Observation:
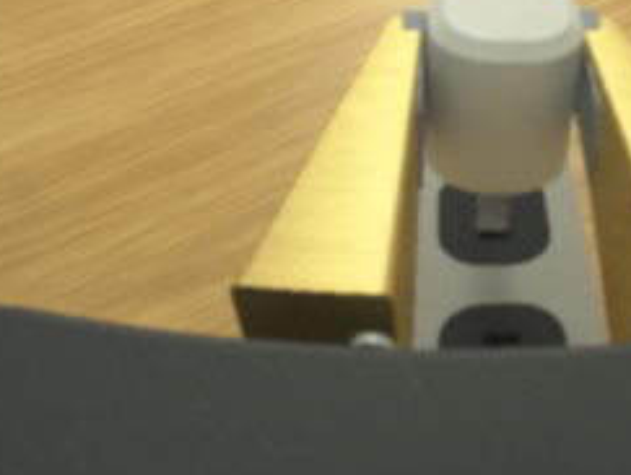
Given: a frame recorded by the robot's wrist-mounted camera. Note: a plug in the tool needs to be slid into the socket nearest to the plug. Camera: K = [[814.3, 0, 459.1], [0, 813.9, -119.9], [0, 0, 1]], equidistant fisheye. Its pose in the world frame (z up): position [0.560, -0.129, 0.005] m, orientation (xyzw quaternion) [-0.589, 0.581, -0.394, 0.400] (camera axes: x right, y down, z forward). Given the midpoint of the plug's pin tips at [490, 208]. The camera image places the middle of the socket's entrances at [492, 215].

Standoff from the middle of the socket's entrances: 10.0 mm
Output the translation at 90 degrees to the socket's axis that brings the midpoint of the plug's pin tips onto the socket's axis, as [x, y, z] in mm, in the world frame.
[7.7, -0.9, 0.0]
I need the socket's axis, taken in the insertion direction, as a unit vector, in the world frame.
[0.00, 0.00, -1.00]
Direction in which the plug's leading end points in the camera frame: [-0.03, 0.93, 0.36]
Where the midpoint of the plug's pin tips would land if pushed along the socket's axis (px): [489, 239]
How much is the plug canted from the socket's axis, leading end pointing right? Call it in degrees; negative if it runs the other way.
-2
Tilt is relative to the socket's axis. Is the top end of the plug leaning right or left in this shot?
Right.
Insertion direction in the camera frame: [0.00, 0.93, 0.37]
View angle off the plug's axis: 46°
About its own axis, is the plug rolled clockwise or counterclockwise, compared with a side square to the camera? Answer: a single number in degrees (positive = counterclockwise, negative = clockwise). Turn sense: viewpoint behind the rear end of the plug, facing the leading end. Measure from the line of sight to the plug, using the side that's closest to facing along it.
5
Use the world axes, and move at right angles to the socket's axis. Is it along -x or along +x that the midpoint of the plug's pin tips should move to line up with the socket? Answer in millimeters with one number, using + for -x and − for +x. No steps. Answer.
-7.7
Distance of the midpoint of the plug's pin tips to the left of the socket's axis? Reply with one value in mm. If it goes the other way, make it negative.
0.6
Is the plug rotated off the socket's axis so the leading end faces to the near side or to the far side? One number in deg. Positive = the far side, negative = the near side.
-1
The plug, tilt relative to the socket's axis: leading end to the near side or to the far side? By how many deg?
Near side, 1°
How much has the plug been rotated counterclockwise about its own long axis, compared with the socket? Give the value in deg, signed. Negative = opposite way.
-1
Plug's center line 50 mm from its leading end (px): [505, 13]
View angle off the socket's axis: 45°
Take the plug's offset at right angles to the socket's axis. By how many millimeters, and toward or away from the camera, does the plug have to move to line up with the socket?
7.7 mm away from the camera.
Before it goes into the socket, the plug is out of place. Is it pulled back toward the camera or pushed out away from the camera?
Pulled back
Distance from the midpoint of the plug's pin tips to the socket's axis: 7.8 mm
